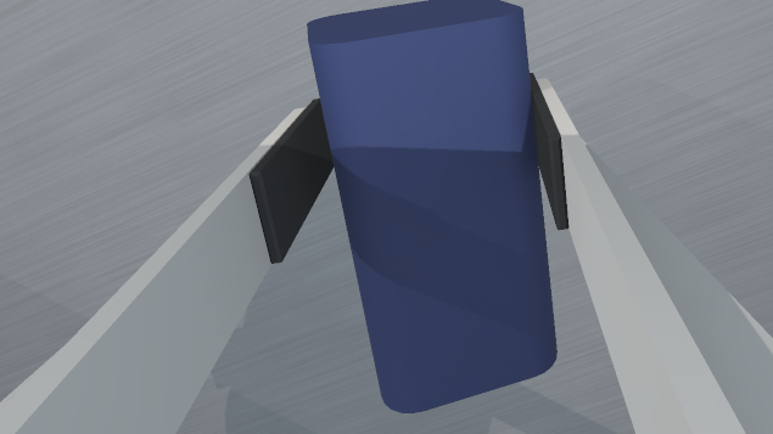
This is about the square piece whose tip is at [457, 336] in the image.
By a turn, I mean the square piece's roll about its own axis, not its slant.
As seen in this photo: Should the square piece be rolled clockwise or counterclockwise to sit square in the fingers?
clockwise
